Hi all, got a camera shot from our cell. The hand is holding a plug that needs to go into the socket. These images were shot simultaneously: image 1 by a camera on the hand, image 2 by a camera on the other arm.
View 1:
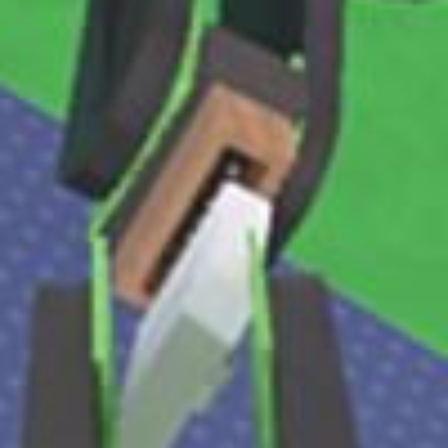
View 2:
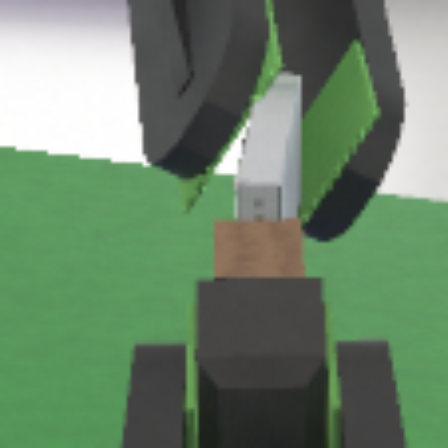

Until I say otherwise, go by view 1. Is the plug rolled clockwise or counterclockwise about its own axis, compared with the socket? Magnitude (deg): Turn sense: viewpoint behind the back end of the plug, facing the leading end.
0°
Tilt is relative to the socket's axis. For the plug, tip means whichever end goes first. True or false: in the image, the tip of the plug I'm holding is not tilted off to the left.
True
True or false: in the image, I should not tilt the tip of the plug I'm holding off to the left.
False
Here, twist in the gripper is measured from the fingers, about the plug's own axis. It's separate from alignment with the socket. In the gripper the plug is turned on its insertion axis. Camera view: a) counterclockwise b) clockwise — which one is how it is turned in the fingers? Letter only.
b
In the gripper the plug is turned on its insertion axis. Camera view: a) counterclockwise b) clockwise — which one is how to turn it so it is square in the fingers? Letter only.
a
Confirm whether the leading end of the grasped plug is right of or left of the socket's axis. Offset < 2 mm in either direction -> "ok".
ok
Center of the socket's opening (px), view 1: (203, 228)
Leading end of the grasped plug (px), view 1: (204, 266)
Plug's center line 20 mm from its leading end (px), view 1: (181, 367)
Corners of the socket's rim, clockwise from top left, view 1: (225, 142), (271, 165), (182, 312), (137, 290)
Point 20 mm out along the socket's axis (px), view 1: (209, 327)
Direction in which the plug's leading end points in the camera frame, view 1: [0.15, -0.27, 0.95]
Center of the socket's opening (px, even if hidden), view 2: (260, 301)
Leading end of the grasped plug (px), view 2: (259, 252)
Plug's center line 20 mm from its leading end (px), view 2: (278, 149)
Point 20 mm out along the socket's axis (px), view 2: (257, 185)
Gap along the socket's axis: 8.1 mm
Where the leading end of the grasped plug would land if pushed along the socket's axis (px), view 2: (260, 302)
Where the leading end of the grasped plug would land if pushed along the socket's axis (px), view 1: (202, 228)
